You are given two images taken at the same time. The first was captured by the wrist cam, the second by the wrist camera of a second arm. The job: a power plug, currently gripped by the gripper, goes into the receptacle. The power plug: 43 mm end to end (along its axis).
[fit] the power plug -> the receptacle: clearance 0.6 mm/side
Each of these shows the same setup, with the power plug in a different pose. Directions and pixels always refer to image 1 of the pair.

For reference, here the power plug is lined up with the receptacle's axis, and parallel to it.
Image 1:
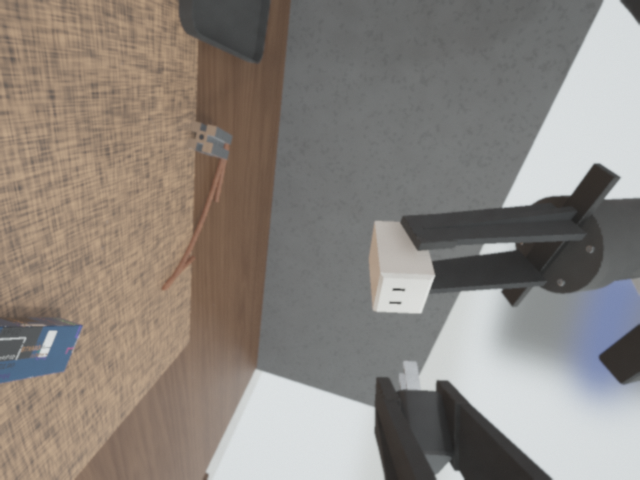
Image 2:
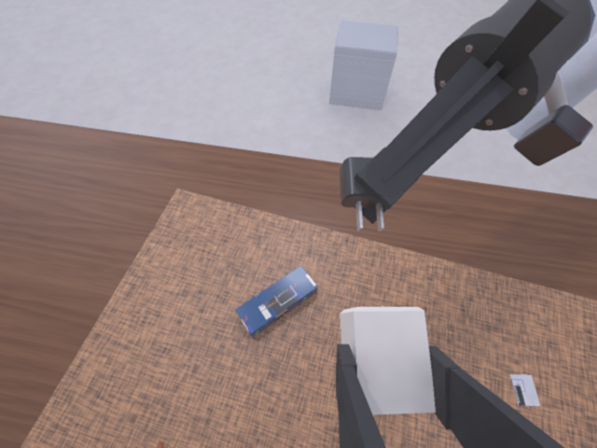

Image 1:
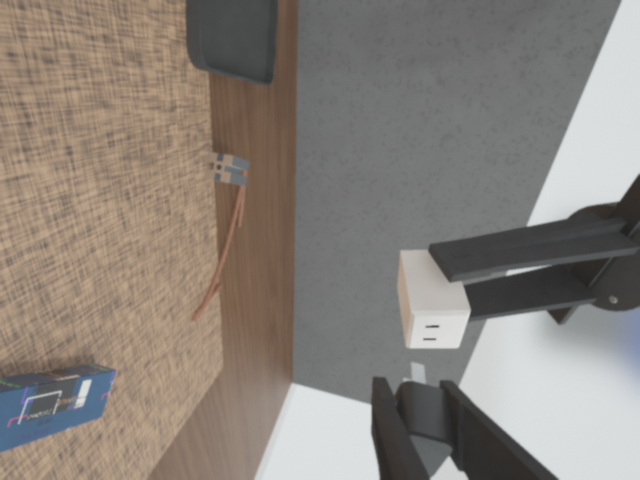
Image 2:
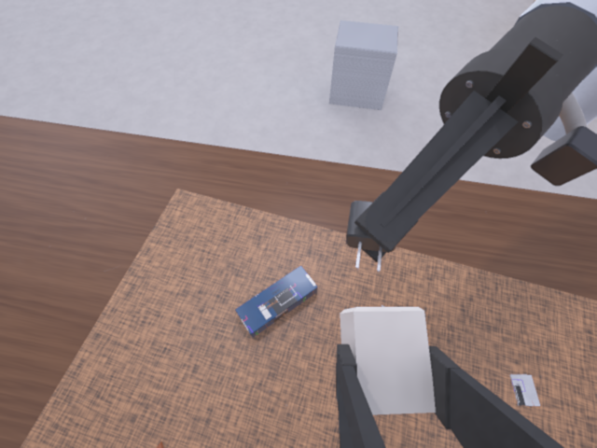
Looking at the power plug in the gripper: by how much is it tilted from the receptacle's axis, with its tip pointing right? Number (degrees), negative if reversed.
+4

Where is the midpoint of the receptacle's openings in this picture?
[431, 333]

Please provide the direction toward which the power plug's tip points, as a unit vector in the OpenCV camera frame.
[0.17, -0.51, 0.84]

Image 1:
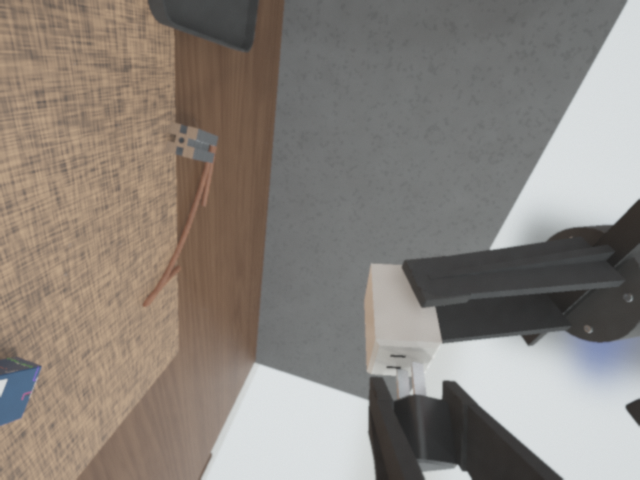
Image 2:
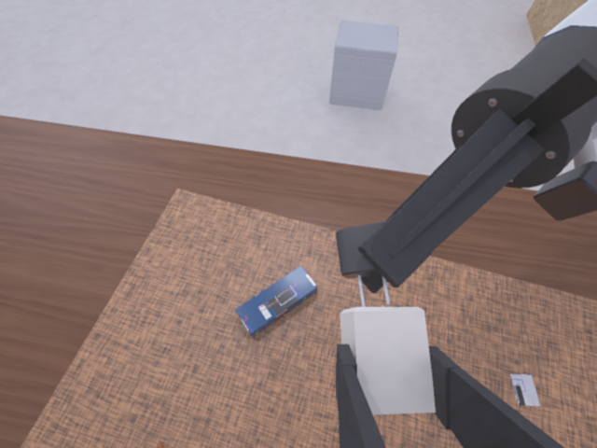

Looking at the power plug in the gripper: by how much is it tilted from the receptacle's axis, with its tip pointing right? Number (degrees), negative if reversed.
+2

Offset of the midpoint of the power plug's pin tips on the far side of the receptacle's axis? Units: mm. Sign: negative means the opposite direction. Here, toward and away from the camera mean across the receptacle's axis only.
+3.8

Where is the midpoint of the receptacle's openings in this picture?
[395, 362]

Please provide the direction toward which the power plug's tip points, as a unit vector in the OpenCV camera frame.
[0.07, -0.78, 0.62]

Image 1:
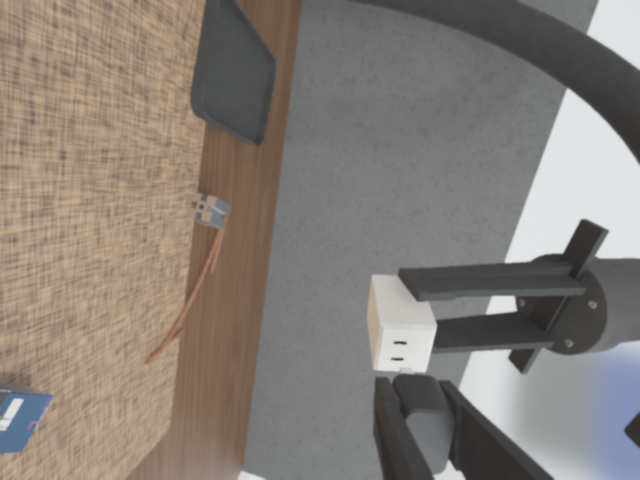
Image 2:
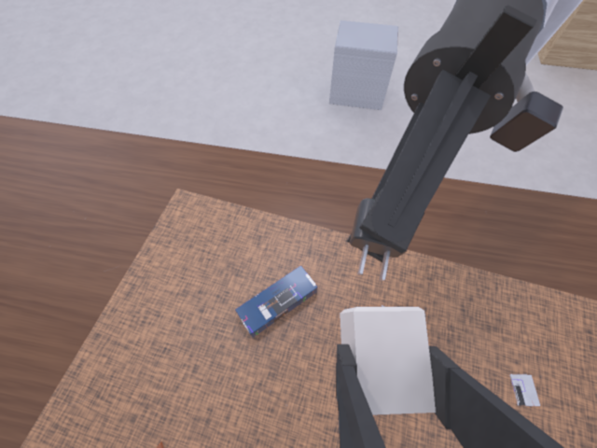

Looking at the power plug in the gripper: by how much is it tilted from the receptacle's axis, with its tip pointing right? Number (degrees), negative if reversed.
-5

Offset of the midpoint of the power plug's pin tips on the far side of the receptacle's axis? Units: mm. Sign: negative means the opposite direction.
+1.9

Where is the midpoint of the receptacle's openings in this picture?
[398, 351]

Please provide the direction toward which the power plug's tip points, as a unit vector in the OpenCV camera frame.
[0.02, -0.24, 0.97]

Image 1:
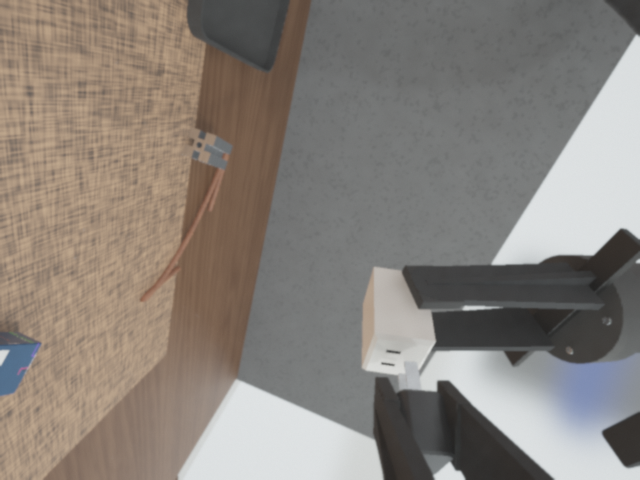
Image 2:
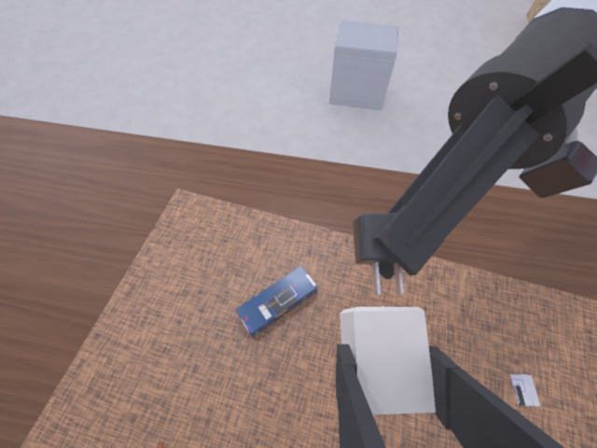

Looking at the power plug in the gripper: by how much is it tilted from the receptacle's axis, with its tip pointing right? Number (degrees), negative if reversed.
-3

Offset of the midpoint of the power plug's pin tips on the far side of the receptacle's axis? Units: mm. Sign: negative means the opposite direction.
-2.8

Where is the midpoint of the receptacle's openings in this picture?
[390, 358]

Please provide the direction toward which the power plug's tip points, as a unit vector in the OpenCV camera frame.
[0.04, -0.69, 0.73]

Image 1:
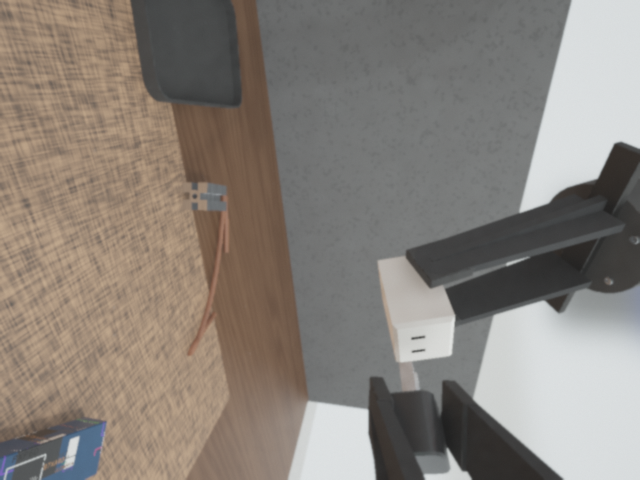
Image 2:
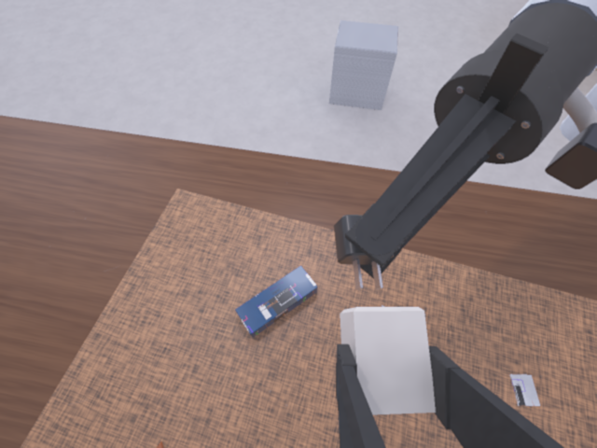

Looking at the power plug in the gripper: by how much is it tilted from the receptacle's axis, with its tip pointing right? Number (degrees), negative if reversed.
+5

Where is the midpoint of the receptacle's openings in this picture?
[418, 344]

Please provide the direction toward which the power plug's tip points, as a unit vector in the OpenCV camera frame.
[0.04, -0.70, 0.71]
